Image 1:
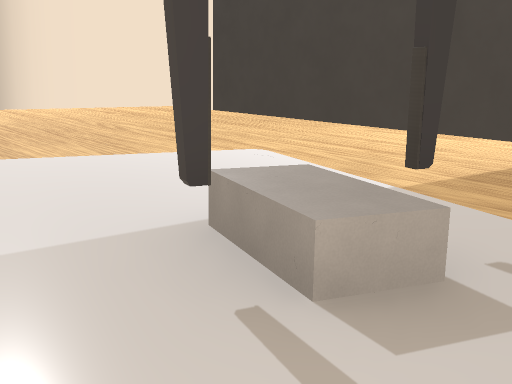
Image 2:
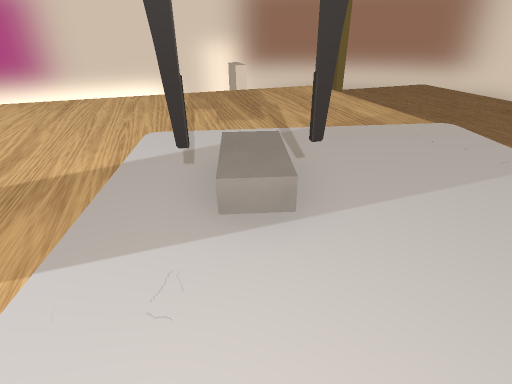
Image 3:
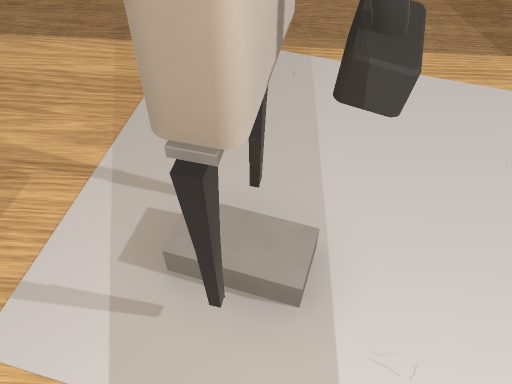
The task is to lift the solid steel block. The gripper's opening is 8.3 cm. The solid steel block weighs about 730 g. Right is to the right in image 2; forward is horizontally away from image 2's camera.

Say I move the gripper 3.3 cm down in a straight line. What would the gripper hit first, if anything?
The table
